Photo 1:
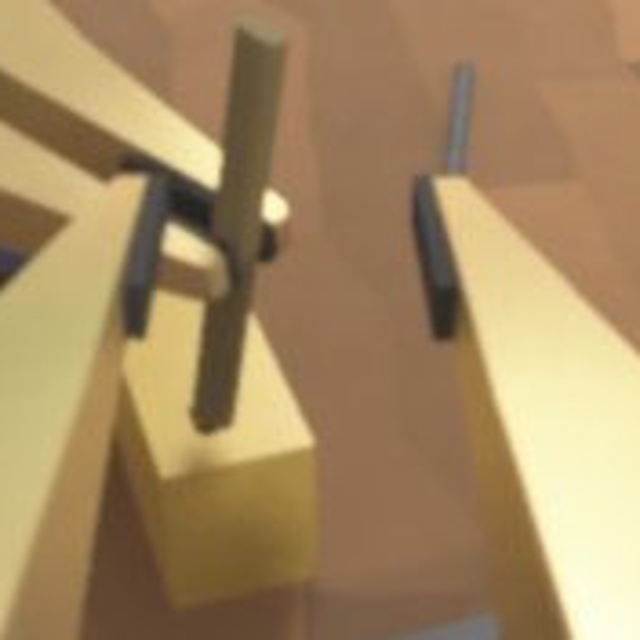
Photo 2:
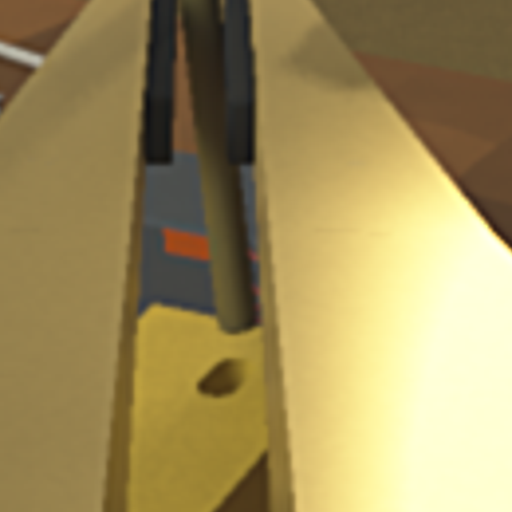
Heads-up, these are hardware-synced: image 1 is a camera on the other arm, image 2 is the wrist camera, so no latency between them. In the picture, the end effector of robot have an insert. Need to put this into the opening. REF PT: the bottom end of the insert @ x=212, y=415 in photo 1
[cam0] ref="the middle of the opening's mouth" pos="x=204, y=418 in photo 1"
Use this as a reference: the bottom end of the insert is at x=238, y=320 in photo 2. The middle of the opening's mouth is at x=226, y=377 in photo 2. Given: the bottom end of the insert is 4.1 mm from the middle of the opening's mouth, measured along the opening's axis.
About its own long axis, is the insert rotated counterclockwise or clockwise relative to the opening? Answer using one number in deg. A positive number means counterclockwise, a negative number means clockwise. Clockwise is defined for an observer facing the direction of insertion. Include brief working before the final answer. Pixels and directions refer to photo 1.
Across its tip, its midline runs from x=195, y=401 to x=230, y=429
Matched to the opening, that would run from x=206, y=397 to x=219, y=433
So it's rolled about 28° counterclockwise
Answer: 28
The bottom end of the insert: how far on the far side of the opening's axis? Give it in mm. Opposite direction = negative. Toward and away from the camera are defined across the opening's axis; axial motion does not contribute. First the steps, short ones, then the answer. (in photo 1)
Photo 1: tip at x=212, y=415, opening at x=204, y=418
Photo 2: tip at x=238, y=320, opening at x=226, y=377
Let g be the gap along the axis, d the offset away from photo 1's camera, and s the offset to the right in photo 1
s ≈ 1.3 mm
In photo 1 it looks 0.4 mm out along the axis: 0.72 g + 0.69 d = 0.4
In photo 2 it looks 5.4 mm out along the axis: 0.87 g - 0.37 d + 0.33 s = 5.4
Solving: g = 4.1 mm, d = -3.7 mm
Answer: -3.7
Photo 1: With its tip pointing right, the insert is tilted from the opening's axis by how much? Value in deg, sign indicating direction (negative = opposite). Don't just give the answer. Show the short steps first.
Tip at x=212, y=415
50 mm back along its center line: x=248, y=136
If it were straight, that would be at x=198, y=127
The difference has a component of 49.8 px right
At about 7.97 px/mm, that's 49.8 / 7.97 = 6.2 mm
Its top leans asin(6.2 / 50) = 7° that way, so its tip points left
Answer: -7
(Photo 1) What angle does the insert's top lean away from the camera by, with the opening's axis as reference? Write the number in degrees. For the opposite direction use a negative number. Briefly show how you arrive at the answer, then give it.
If it were straight, the insert would be seen about 46° from end-on
It's seen about 44° from end-on
Its top leans 46 - 44 = 2° towards the camera, so its tip points away from the camera
Answer: -2
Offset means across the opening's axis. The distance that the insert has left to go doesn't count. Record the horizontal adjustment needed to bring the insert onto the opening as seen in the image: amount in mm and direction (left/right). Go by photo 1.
1.3 mm left
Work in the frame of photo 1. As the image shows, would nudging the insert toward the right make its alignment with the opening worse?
Yes
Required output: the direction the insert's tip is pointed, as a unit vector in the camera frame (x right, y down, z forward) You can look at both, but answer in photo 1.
[-0.12, 0.83, 0.55]
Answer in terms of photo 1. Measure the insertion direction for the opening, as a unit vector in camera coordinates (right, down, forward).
[0.01, 0.85, 0.53]
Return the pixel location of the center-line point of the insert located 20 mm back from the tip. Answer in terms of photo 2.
x=214, y=124
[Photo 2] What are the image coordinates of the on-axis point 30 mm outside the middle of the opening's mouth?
x=210, y=88
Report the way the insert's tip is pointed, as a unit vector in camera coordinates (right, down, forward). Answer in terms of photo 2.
[0.12, 0.99, 0.13]
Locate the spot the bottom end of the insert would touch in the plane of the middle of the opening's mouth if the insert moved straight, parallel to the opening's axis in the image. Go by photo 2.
x=240, y=357
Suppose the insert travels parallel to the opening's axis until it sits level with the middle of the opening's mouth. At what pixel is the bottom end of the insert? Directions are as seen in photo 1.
x=214, y=435
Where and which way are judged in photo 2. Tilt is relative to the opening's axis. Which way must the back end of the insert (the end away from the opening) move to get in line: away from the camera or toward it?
Toward it
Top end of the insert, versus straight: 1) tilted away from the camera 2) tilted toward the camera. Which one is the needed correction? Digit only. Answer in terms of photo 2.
2
